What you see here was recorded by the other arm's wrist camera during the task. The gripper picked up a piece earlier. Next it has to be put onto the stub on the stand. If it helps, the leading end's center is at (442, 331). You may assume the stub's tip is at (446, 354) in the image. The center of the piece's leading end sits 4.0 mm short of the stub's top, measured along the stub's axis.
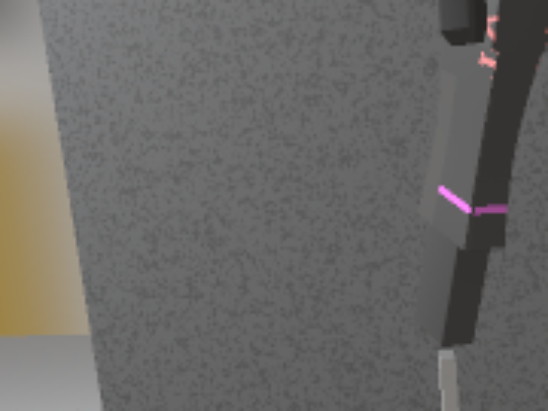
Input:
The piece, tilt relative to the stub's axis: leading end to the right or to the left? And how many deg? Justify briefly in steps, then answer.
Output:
Leading end at (442, 331)
50 mm back along its center line: (487, 62)
If it were straight, that would be at (423, 55)
The difference has a component of 60.7 px to the right
At about 5.85 px/mm, that's 60.7 / 5.85 = 10.4 mm
Its rear end leans asin(10.4 / 50) = 12° that way, so its leading end points to the left
Answer: left, 12°

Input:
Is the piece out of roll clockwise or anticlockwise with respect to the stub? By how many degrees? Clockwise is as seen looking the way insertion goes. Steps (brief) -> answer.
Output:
Across its leading end, its midline runs from (426, 333) to (458, 329)
Matched to the stub, that would run from (424, 329) to (460, 333)
So it's rolled about 26° anticlockwise
Answer: anticlockwise, 26°

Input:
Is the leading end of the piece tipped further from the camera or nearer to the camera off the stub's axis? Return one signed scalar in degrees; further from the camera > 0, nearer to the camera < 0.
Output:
+17

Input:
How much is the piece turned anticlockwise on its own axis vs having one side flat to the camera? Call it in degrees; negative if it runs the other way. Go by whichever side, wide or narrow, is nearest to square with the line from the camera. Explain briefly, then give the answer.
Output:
Across its leading end, its midline runs from (426, 333) to (458, 329)
Square to the camera, that would run from (424, 328) to (460, 334)
So it's rolled about 33° anticlockwise
Answer: +33

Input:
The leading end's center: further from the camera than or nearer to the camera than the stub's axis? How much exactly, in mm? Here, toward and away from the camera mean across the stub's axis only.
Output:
Can't tell exactly from this view: probably between 1.0 mm nearer and 11.0 mm further. I'd look again from closer, or from another side.
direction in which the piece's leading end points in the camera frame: [-0.14, 0.86, 0.50]
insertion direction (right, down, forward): [0.07, 0.97, 0.23]
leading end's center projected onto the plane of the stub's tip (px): (444, 351)
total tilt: 20°
